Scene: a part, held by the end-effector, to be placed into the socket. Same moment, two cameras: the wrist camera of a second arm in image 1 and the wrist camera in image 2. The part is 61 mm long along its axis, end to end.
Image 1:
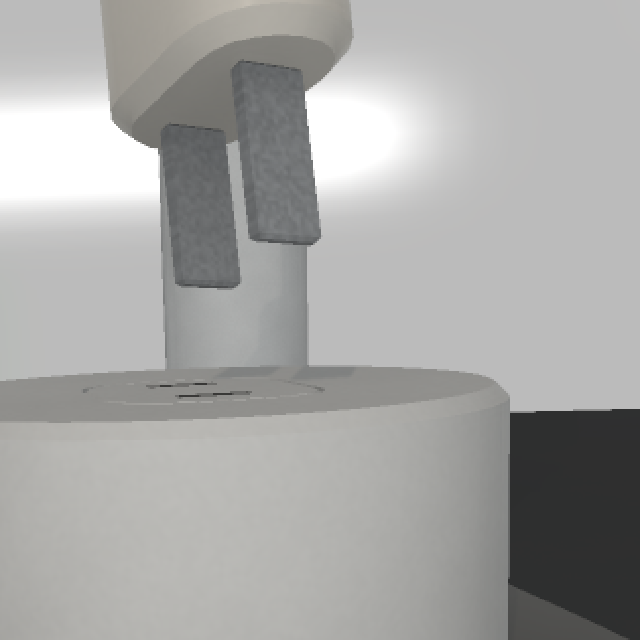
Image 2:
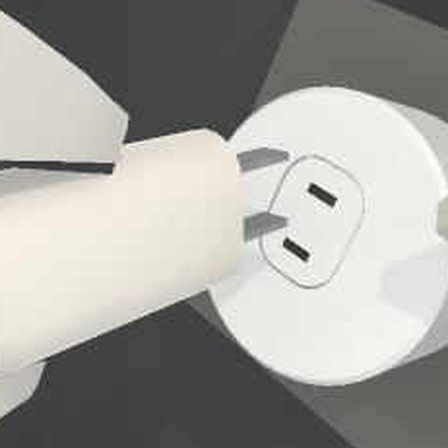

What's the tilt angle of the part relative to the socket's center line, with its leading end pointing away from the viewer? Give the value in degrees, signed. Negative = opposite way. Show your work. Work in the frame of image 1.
If it were straight, the part would be seen about 91° from end-on
It's seen about 107° from end-on
Its tail end leans 107 - 91 = 16° away from the viewer, so its leading end points toward the viewer
Final answer: -16
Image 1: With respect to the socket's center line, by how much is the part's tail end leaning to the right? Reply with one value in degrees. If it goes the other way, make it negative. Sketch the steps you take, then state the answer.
Leading end at (245, 265)
20 mm back along its center line: (222, 53)
If it were straight, that would be at (239, 30)
The difference has a component of 16.4 px to the left
At about 11.36 px/mm, that's 16.4 / 11.36 = 1.4 mm
Its tail end leans asin(1.4 / 20) = 4° that way, so its leading end points to the right
Final answer: -4
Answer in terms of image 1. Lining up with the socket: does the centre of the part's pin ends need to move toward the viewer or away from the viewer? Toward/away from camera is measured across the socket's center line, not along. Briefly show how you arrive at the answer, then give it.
Image 1: leading end at (245, 265), socket at (196, 389)
Image 2: leading end at (277, 186), socket at (308, 222)
Let g be the gap along the axis, d the offset away from image 1's camera, and s the offset to the right in image 1
s ≈ 4.8 mm
In image 1 it looks 10.8 mm out along the axis: 1.0 g + 0.08 d = 10.8
In image 2 it looks -6.9 mm across the axis (down is positive): 0.71 d - 0.7 s = -6.9
Solving: g = 11.2 mm, d = -5.0 mm
Final answer: Away
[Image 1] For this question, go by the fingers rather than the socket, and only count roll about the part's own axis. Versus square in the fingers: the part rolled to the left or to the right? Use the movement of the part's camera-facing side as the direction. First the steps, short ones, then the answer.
Across its leading end, its midline runs from (215, 263) to (275, 267)
Square in the fingers, that would run from (211, 267) to (279, 264)
So it's rolled about 17° to the right
Final answer: Right
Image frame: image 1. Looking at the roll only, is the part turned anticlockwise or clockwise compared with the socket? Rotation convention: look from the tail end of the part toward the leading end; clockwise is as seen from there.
Anticlockwise
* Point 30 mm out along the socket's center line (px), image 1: (186, 60)
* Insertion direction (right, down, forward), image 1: [0.04, 0.99, 0.15]
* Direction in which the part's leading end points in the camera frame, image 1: [0.09, 0.99, -0.13]
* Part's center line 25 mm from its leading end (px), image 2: (175, 218)
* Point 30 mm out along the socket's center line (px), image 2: (211, 223)
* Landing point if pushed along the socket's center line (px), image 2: (309, 188)
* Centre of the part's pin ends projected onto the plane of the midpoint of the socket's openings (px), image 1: (248, 392)
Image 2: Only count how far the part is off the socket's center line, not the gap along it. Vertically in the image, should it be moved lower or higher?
Lower
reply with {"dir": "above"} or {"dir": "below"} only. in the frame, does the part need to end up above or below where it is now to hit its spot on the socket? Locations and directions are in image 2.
{"dir": "below"}
